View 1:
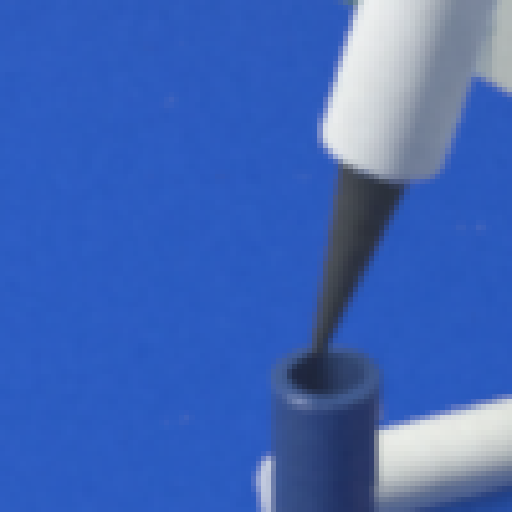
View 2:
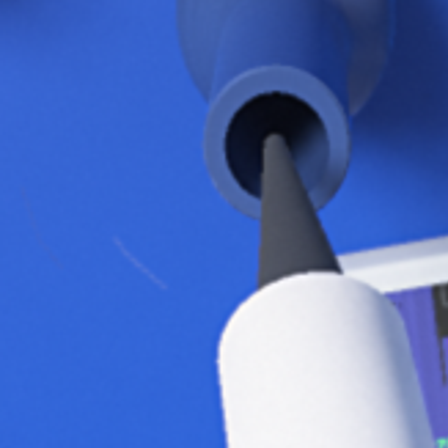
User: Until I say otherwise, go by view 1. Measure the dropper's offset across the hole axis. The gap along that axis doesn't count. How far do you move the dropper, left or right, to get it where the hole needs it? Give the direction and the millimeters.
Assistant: 1.5 mm right

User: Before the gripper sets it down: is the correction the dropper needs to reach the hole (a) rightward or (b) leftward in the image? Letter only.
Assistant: a

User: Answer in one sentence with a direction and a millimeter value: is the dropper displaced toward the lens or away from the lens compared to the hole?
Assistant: It is displaced 0.8 mm away from the lens.

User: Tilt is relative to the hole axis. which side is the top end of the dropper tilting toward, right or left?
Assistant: right
